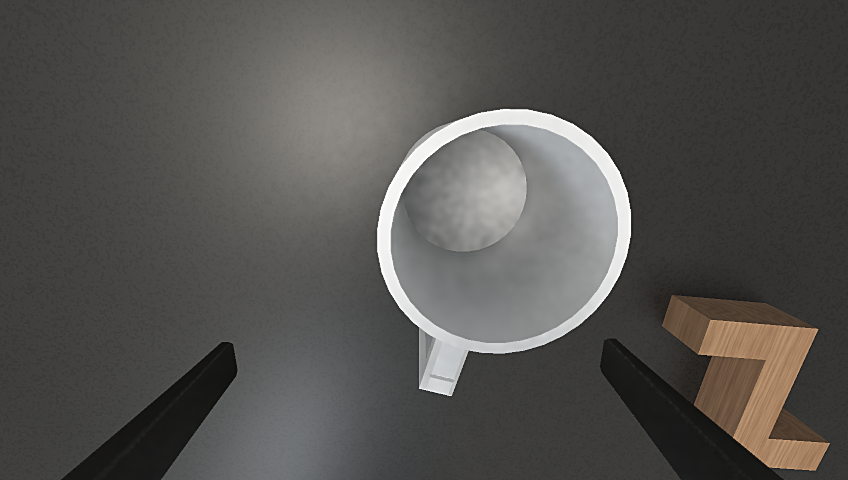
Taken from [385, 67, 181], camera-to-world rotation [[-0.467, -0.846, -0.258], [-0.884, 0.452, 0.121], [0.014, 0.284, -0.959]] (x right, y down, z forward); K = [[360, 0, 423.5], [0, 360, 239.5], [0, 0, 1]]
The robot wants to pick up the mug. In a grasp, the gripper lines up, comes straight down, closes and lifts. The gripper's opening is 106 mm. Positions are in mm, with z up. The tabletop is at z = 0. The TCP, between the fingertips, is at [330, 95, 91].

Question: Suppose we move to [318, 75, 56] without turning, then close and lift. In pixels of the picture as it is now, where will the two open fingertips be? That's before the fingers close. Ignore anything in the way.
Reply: [343, 303] and [618, 301]

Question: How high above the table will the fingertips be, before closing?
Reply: 56 mm

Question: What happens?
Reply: It's held firmly, and lifts cleanly.
